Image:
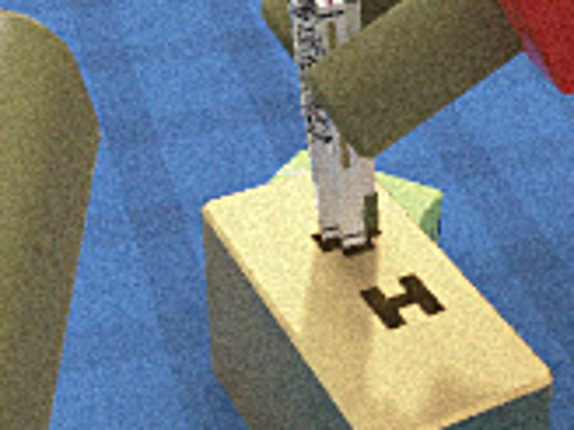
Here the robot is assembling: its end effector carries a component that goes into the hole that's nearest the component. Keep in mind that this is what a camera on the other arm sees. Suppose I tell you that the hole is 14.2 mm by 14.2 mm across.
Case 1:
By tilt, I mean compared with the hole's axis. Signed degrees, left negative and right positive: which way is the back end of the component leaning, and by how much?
-5°

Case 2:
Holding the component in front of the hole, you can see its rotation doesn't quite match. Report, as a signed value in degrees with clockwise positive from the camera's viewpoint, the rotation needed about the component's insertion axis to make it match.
-14 degrees

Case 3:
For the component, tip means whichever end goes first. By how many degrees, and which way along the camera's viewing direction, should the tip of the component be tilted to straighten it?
6° toward the camera

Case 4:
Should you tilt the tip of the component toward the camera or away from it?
toward

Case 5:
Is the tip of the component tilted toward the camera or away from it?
away
